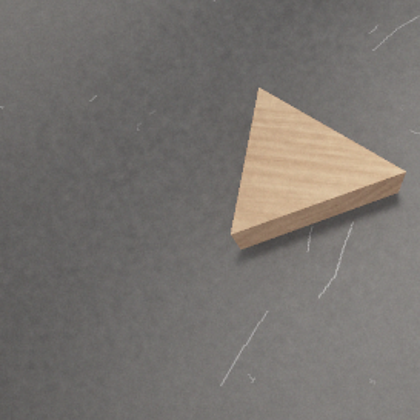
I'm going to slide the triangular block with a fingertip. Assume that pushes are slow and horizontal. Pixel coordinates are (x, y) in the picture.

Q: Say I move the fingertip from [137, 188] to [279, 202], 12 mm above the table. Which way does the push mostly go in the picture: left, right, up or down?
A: right

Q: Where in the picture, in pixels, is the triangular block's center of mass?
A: [300, 172]

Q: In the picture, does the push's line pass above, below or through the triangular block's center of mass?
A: Below it

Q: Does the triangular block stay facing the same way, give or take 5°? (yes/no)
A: no
